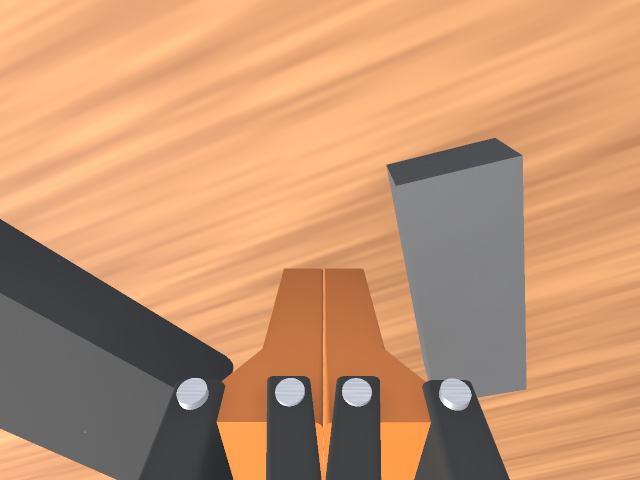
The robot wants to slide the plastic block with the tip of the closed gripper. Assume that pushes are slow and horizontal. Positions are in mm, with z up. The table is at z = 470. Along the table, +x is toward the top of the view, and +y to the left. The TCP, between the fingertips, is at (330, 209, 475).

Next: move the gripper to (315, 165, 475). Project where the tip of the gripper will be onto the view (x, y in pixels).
(490, 350)

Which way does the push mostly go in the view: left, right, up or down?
right

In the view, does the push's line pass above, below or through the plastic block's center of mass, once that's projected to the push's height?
Below it

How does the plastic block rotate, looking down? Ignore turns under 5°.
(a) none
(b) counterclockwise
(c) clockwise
b
